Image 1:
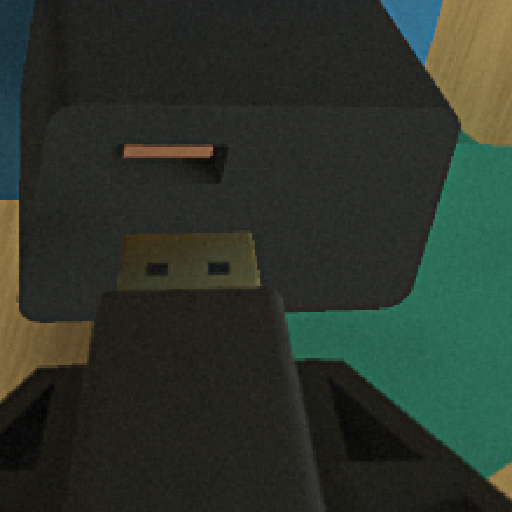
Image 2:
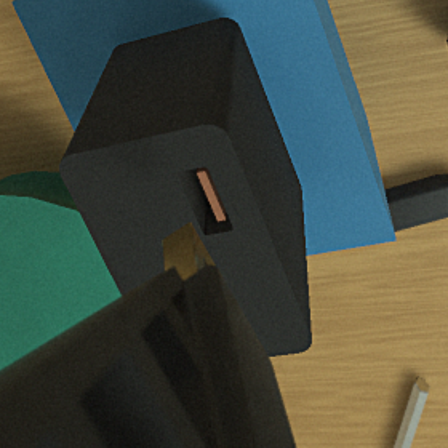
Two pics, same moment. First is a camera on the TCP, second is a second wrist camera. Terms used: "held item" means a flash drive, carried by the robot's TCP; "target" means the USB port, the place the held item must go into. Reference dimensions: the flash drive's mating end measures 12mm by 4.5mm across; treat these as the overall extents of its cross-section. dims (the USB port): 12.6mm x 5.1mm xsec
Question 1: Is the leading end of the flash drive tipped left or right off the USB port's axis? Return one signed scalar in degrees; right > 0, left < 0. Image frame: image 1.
+6
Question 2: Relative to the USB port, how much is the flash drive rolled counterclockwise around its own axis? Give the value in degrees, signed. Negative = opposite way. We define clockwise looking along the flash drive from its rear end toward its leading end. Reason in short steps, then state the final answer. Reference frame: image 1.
Across its leading end, its midline runs from (123, 259) to (252, 255)
Matched to the USB port, that would run from (124, 247) to (251, 267)
So it's rolled about 9° counterclockwise
=> +9
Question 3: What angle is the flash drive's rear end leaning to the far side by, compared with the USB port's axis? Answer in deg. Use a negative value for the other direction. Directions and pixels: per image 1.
-22
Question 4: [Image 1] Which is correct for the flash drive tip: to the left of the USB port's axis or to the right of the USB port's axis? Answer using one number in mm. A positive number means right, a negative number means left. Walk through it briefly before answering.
Leading end at (188, 257), USB port at (168, 164)
Gap along the axis ≈ 10.7 mm
Pushed straight in, it lands at (168, 163)
Its miss has a component of 0.5 px right
Scale that way ≈ 9.58 px/mm
Offset = 0.5 / 9.58 = 0.1 mm
=> +0.1
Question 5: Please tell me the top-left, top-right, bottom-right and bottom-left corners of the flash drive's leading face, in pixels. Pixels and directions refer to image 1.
(123, 233), (251, 230), (253, 281), (123, 285)
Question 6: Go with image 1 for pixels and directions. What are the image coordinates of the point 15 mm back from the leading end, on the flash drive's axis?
(190, 376)
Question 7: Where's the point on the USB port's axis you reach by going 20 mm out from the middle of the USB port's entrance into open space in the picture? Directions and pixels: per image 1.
(208, 362)
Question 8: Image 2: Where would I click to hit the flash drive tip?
(197, 267)
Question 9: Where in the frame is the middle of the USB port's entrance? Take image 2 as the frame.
(205, 201)
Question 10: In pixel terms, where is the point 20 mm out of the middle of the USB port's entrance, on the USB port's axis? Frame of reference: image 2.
(186, 340)
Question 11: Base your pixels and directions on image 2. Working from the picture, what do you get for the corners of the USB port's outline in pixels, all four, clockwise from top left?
(175, 172), (206, 166), (234, 230), (204, 235)
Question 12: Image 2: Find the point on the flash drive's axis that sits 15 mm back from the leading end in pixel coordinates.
(212, 357)
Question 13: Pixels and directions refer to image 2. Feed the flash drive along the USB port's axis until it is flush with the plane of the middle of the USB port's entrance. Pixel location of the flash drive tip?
(206, 201)
